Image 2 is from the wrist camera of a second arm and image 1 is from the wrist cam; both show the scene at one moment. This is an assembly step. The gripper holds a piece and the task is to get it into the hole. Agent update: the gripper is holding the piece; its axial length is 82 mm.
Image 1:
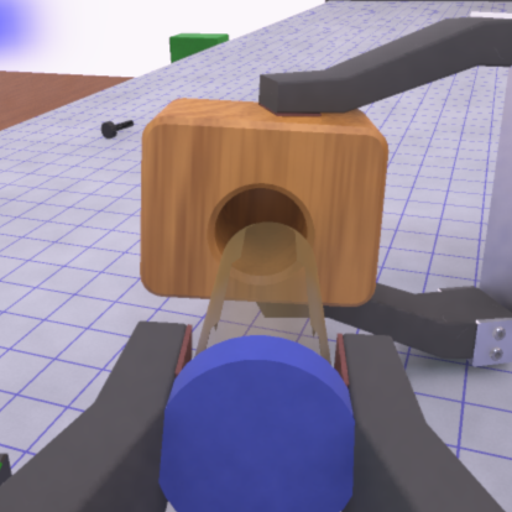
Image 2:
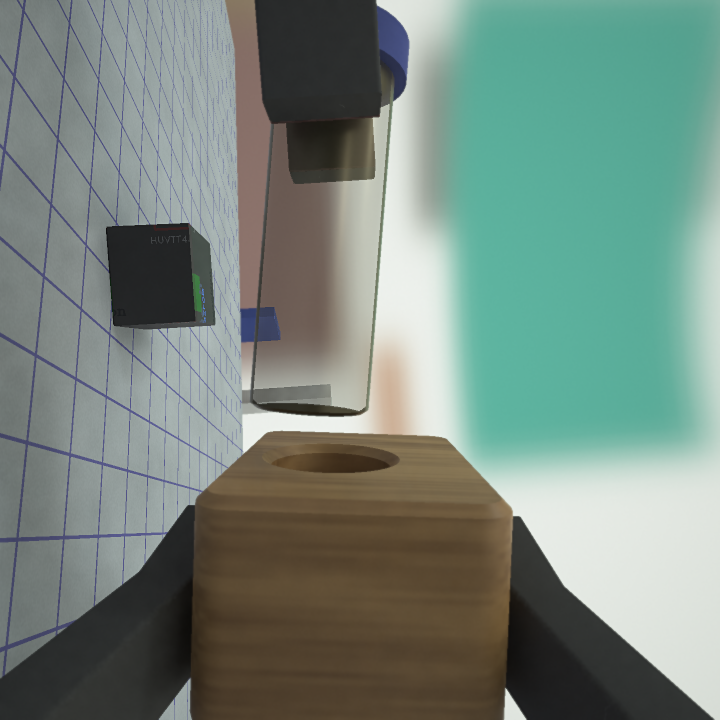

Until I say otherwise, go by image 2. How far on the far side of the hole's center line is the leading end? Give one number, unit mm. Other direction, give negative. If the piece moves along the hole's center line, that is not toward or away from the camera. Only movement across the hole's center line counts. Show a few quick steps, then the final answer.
Image 2: leading end at (309, 409), hole at (331, 456)
Image 1: leading end at (268, 267), hole at (260, 235)
Let g be the gap along the axis, d the offset away from image 2's camera, and s the offset to the right in image 2
s ≈ -5.4 mm
In image 2 it looks 10.4 mm out along the axis: 0.98 g + 0.21 d = 10.4
In image 1 it looks 2.6 mm across the axis (right is positive): -1.0 d - 0.07 s = 2.6
Solving: g = 11.1 mm, d = -2.2 mm
Answer: -2.2

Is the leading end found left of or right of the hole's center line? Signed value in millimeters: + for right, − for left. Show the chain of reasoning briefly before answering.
Leading end at (309, 409), hole at (331, 456)
Gap along the axis ≈ 11.1 mm
Pushed straight in, it lands at (307, 458)
Its miss has a component of 23.7 px left
Scale that way ≈ 4.39 px/mm
Offset = 23.7 / 4.39 = 5.4 mm
Answer: -5.4

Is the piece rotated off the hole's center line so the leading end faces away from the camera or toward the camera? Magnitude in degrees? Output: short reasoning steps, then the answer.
Leading end at (309, 409)
50 mm back along its center line: (326, 187)
If it were straight, that would be at (316, 185)
The difference has a component of 0.8 px away from the camera
At about 1.35 px/mm, that's 0.8 / 1.35 = 0.6 mm
Its tail end leans asin(0.6 / 50) = 1° that way, so its leading end points toward the camera
Answer: Toward, 1°

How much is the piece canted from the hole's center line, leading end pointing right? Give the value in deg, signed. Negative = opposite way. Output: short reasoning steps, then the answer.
Leading end at (309, 409)
50 mm back along its center line: (326, 187)
If it were straight, that would be at (316, 185)
The difference has a component of 10.2 px right
At about 4.49 px/mm, that's 10.2 / 4.49 = 2.3 mm
Its tail end leans asin(2.3 / 50) = 3° that way, so its leading end points left
Answer: -3

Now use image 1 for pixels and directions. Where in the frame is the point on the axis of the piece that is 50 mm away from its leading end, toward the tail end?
(263, 354)

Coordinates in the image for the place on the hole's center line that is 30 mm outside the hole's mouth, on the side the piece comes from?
(258, 277)

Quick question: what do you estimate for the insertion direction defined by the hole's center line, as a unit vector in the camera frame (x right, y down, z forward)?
[0.00, -0.22, 0.98]

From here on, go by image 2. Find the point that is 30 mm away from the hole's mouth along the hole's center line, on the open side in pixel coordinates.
(335, 326)

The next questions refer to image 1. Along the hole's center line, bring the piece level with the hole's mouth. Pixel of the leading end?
(268, 252)
